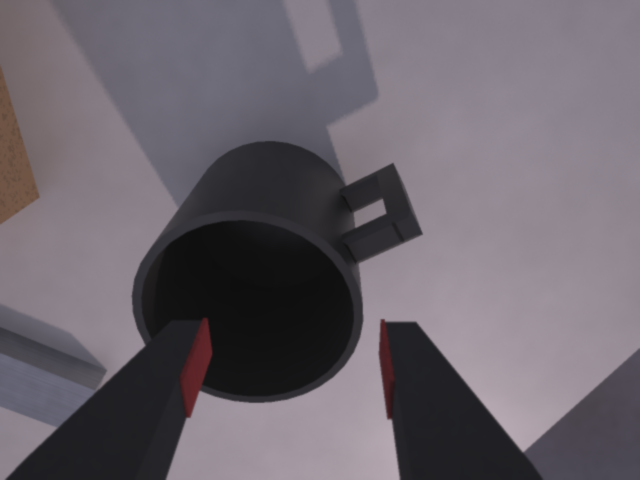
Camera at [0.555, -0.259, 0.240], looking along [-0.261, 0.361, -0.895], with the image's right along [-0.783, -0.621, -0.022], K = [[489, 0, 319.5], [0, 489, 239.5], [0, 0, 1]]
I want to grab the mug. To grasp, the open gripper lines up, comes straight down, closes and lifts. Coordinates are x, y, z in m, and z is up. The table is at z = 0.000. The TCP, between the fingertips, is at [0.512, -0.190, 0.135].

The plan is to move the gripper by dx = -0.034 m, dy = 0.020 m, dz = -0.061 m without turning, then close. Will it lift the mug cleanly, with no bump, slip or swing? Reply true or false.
true

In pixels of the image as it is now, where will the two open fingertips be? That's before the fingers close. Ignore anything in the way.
[287, 316] and [397, 316]
